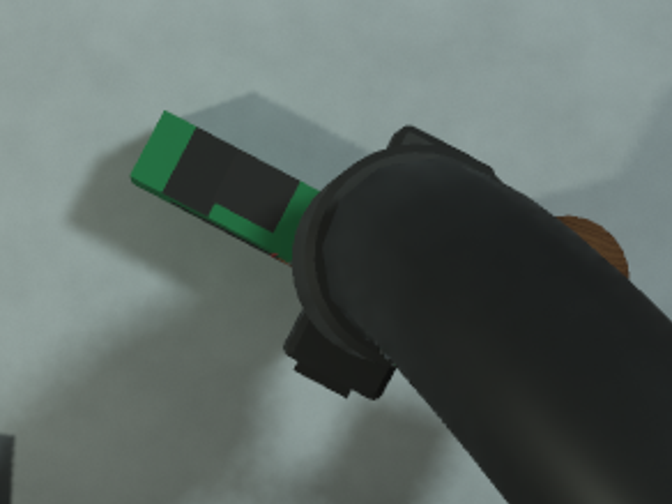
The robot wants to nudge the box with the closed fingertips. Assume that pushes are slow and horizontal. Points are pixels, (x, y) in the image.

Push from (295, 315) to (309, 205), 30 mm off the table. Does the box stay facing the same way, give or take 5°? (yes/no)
no
